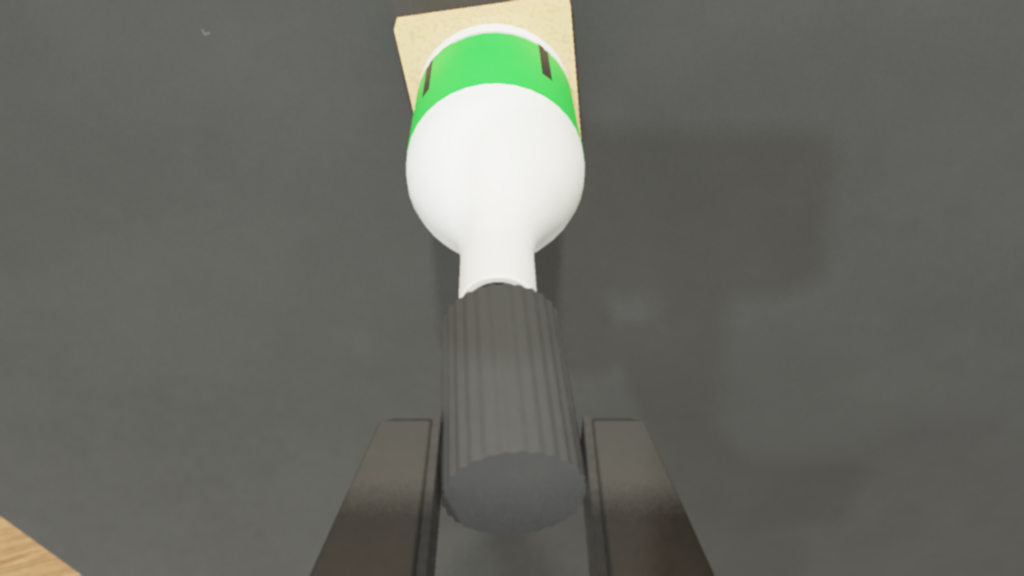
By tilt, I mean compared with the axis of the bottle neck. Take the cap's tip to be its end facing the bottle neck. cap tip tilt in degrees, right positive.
-2
